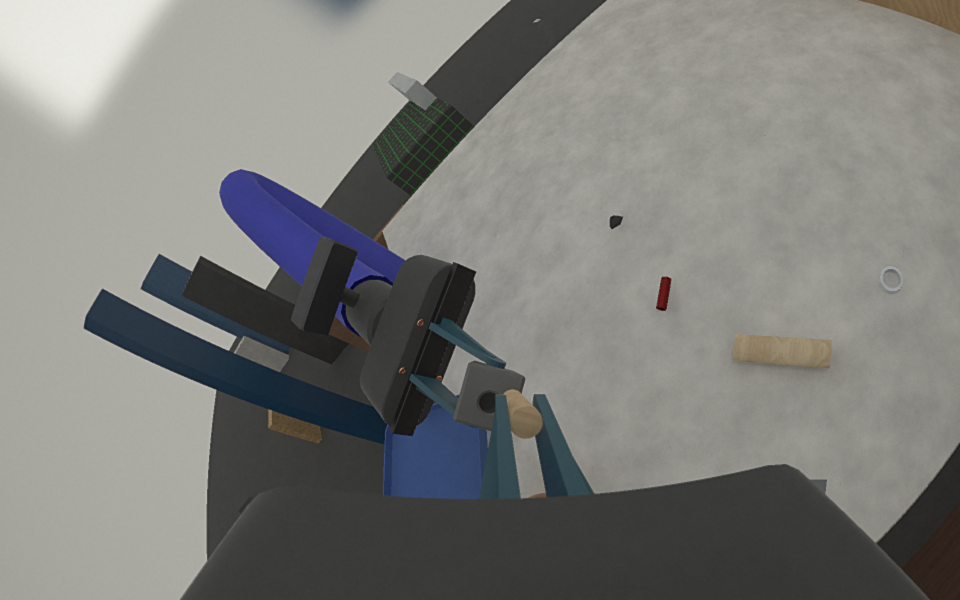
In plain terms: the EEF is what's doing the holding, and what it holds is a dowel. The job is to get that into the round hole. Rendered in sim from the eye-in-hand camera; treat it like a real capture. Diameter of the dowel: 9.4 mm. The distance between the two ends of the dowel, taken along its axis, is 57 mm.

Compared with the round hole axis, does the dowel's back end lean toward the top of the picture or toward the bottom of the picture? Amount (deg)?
0°
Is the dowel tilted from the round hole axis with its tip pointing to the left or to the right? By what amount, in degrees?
0°
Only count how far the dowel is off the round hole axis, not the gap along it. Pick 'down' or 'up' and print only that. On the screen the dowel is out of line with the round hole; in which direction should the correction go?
down
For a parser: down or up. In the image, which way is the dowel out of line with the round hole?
up
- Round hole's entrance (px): (489, 403)
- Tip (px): (512, 400)
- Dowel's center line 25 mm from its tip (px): (517, 408)
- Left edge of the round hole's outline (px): (479, 403)
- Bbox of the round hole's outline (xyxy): [479, 392, 500, 413]
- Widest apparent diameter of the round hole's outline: 22 px
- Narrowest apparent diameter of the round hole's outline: 21 px
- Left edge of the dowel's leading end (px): (501, 400)
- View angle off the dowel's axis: 8°
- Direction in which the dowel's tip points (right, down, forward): [0.01, 0.14, 0.99]
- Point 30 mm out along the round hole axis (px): (490, 412)
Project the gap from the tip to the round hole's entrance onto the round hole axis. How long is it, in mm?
Unclear from nearly end-on: roughly 0 to 19 mm. A look from the side would help.
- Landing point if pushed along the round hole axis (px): (510, 397)
